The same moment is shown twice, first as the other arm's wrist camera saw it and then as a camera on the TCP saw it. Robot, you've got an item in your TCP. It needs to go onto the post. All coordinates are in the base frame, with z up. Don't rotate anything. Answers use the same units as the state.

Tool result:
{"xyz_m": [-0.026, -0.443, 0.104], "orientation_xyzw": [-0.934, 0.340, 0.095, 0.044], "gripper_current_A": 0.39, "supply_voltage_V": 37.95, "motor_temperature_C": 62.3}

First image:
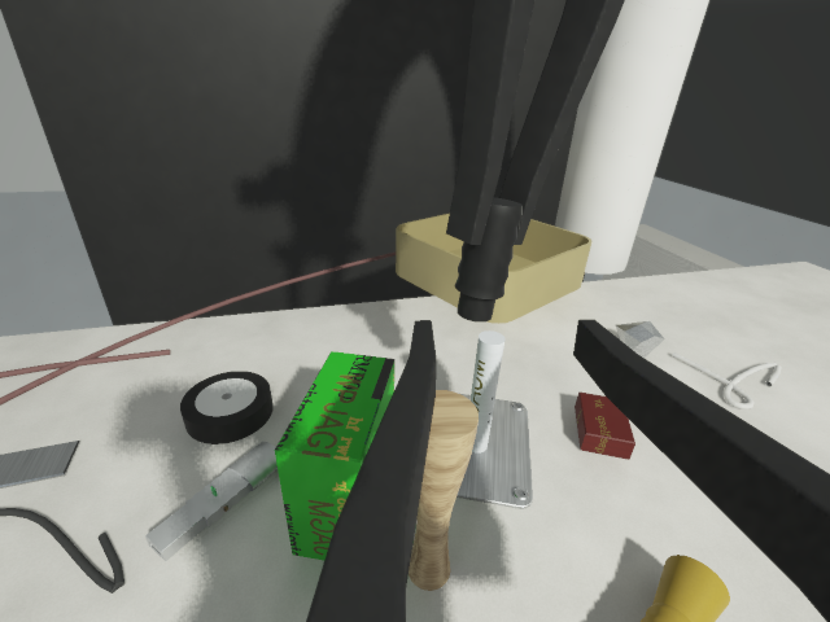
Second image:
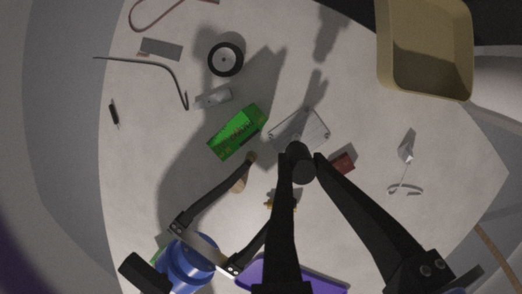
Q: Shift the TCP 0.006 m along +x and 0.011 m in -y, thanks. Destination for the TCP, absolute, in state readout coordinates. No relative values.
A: [-0.020, -0.454, 0.104]
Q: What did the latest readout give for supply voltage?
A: 37.95 V
